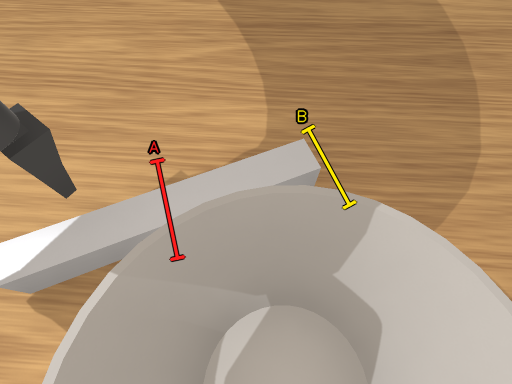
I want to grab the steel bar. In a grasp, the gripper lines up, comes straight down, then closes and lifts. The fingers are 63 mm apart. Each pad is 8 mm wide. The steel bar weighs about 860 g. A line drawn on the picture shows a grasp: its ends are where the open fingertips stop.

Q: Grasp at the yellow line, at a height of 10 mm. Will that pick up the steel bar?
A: No.

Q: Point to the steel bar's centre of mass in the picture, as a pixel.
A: (174, 212)
